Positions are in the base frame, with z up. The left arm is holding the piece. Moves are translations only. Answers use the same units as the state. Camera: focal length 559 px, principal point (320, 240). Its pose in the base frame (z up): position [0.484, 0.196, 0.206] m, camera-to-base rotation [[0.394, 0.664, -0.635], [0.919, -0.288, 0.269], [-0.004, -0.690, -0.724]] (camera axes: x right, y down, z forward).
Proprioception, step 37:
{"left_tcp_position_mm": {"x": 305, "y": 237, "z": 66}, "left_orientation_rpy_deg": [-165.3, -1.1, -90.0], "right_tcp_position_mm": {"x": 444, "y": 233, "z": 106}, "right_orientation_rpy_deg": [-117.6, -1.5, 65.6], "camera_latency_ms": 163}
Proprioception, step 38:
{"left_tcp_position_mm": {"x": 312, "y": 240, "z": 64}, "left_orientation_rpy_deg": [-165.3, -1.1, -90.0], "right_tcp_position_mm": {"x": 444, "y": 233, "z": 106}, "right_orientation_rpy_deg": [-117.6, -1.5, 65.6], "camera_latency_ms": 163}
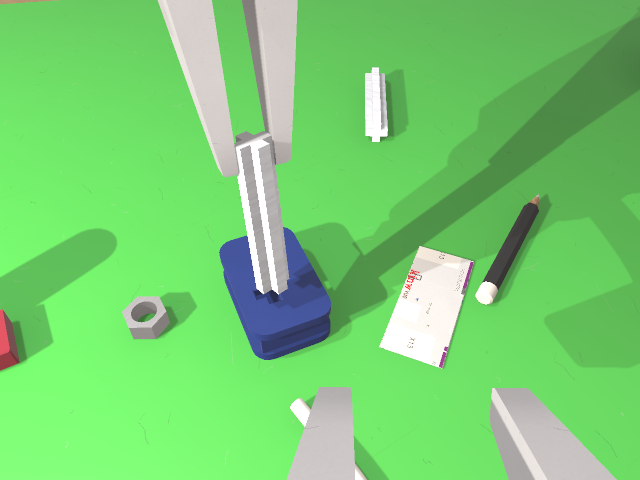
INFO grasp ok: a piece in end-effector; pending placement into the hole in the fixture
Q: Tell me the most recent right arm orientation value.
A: [-117.6, -1.5, 65.6]
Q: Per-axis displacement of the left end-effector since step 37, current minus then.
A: {"x": 7, "y": 3, "z": -2}
